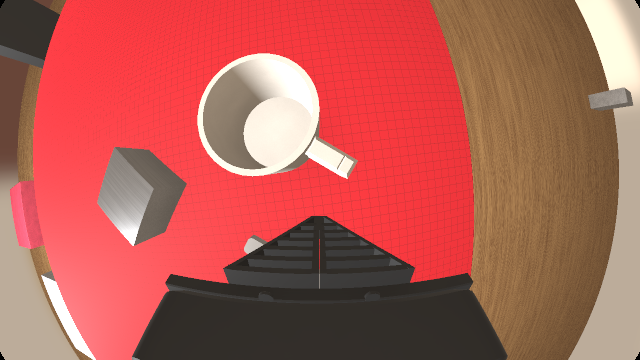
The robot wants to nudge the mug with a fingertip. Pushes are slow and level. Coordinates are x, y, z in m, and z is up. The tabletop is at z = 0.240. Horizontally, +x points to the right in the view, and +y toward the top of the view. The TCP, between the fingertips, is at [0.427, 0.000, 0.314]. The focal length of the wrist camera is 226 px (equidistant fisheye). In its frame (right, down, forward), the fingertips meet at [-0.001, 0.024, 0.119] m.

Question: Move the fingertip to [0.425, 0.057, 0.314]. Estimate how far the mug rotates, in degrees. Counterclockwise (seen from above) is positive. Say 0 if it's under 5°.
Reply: 22
